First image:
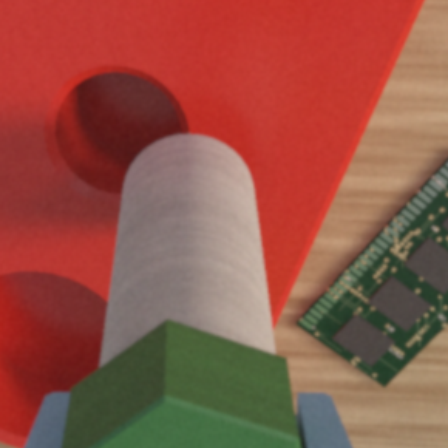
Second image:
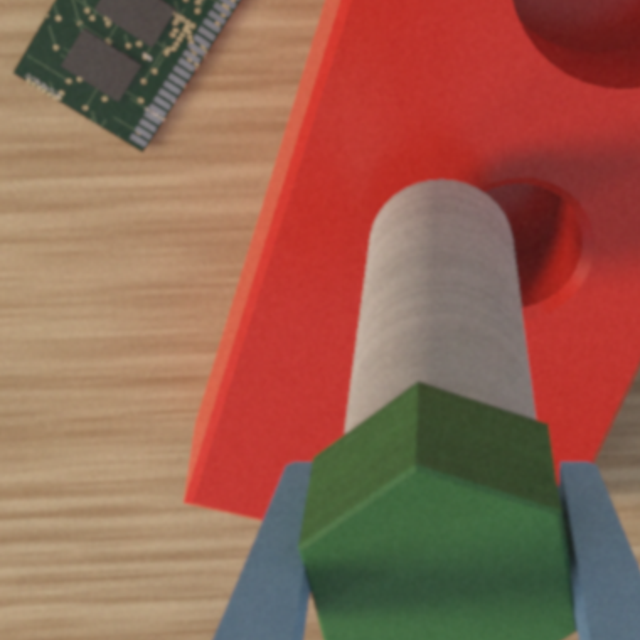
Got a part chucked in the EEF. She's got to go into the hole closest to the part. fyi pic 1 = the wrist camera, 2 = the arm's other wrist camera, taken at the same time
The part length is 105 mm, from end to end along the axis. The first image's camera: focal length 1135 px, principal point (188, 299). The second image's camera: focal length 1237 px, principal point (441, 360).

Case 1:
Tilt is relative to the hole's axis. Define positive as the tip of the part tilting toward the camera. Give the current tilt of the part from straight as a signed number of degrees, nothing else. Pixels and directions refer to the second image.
-2
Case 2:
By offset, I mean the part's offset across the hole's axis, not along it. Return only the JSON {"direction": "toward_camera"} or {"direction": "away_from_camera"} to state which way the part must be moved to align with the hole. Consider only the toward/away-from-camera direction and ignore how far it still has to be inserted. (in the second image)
{"direction": "away_from_camera"}
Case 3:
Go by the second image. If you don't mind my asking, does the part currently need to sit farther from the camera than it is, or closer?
farther
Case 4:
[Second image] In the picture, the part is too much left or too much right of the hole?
Too much left
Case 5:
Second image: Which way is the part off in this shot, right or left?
It's off to the left.
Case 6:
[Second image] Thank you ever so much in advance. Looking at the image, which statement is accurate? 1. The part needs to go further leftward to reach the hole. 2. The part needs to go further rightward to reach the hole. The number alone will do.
2
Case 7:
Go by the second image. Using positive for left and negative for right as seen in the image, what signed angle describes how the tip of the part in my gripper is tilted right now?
-5°
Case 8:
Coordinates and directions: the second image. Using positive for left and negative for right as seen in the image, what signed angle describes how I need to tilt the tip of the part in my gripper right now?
5°
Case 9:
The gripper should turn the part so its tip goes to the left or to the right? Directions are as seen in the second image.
So the tip goes to the left.
